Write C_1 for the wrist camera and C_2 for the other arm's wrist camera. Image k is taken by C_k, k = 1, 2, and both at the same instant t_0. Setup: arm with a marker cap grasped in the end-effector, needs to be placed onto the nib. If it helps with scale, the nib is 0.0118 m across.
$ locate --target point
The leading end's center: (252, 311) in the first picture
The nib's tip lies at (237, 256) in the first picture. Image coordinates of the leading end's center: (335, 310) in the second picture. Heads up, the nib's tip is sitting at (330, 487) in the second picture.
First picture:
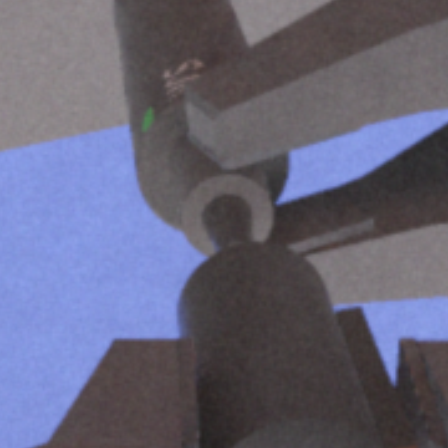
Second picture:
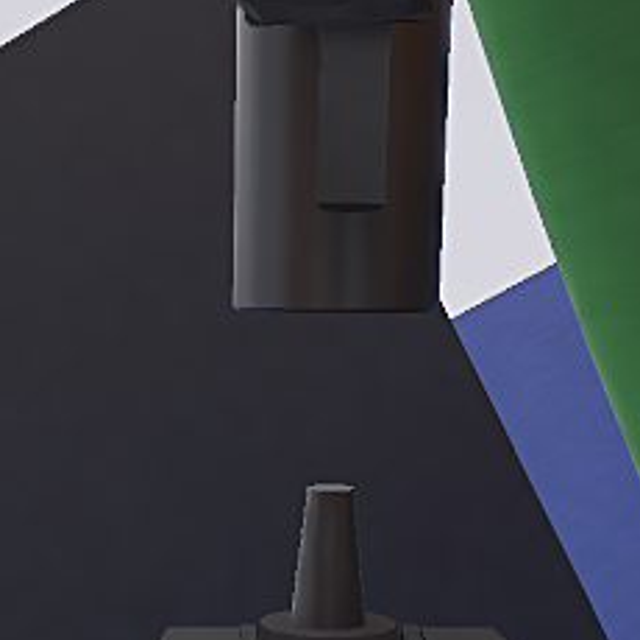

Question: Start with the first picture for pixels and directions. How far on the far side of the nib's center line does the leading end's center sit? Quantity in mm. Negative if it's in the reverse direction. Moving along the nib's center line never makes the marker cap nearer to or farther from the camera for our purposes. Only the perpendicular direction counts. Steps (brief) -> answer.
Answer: The first picture: leading end at (252, 311), nib at (237, 256)
The second picture: leading end at (335, 310), nib at (330, 487)
Let g be the gap along the axis, d the offset away from the first picture's camera, and s the offset to the right in the first picture
s ≈ 0.1 mm
In the first picture it looks 5.7 mm out along the axis: 0.43 g + 0.9 d = 5.7
In the second picture it looks 13.2 mm out along the axis: 0.99 g - 0.02 d - 0.13 s = 13.2
Solving: g = 13.3 mm, d = 0.0 mm
Answer: 0.0
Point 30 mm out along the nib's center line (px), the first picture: (274, 393)
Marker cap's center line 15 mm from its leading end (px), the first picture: (271, 383)
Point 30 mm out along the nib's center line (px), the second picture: (340, 75)
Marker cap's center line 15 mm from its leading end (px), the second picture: (341, 100)
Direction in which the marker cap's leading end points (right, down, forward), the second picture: [-0.01, 0.97, 0.22]
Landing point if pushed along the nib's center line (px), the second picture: (331, 487)
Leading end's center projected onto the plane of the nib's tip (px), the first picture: (237, 256)
